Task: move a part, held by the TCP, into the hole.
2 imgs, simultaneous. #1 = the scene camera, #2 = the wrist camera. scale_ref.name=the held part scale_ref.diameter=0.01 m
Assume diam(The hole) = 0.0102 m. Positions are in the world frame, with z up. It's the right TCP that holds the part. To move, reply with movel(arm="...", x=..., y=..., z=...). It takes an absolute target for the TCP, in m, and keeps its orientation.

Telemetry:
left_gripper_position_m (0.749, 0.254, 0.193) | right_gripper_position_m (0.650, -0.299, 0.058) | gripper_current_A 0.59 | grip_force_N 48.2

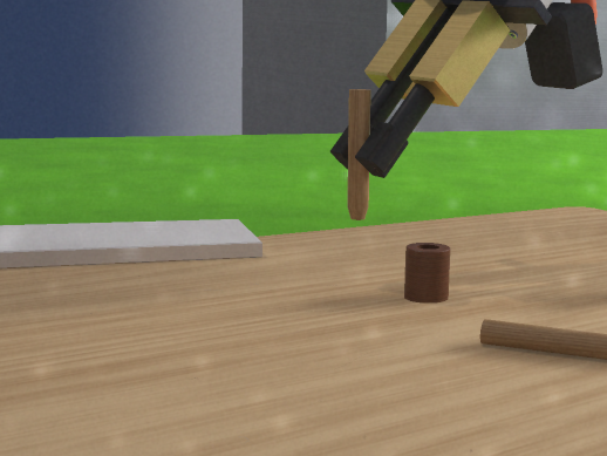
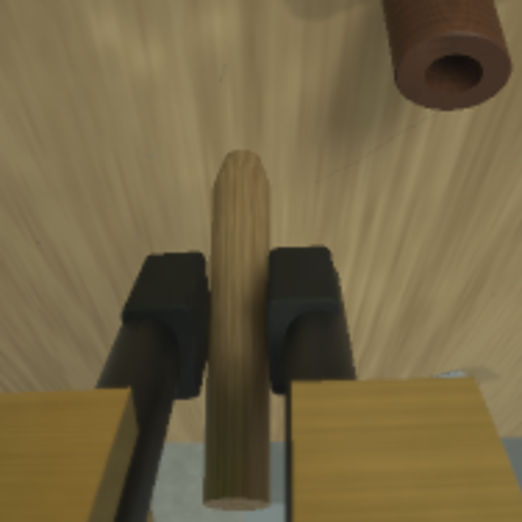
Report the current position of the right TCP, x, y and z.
(0.650, -0.299, 0.058)
